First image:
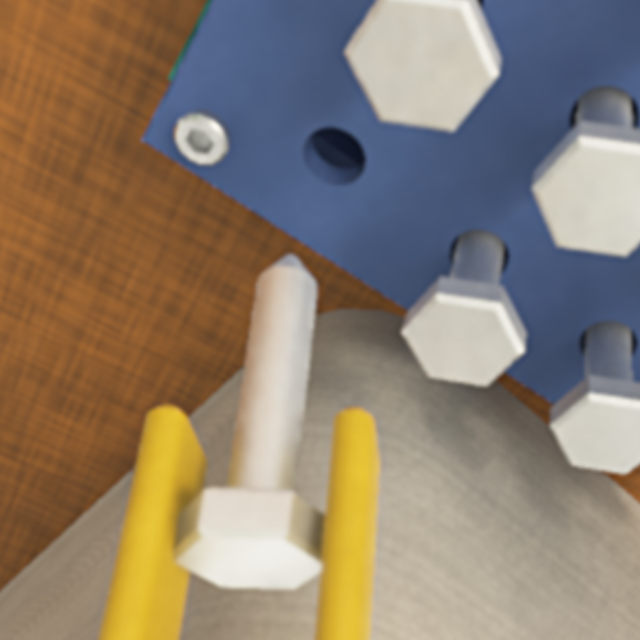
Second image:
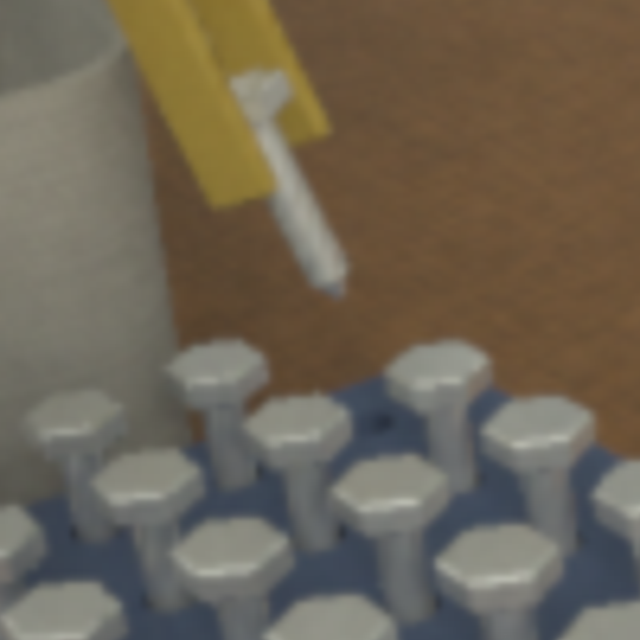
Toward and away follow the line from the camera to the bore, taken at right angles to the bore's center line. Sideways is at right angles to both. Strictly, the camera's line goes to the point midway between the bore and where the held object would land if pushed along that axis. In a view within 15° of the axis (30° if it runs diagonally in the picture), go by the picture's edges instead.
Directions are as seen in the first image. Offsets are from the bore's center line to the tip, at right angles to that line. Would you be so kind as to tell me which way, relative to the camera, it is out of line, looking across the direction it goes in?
Away from the camera
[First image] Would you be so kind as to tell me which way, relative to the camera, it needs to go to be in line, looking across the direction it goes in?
Toward the camera
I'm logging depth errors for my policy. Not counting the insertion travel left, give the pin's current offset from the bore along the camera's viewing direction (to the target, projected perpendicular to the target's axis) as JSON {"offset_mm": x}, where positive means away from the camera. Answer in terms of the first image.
{"offset_mm": 1}
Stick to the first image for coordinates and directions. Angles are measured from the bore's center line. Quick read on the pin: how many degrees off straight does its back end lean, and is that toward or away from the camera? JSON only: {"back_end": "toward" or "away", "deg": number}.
{"back_end": "away", "deg": 11}
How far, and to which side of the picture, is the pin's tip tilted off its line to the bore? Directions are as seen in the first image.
13° to the left
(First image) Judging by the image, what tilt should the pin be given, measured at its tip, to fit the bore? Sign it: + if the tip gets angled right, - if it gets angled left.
13°
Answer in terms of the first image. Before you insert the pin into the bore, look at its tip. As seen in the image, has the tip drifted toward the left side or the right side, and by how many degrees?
The left side, 13 degrees
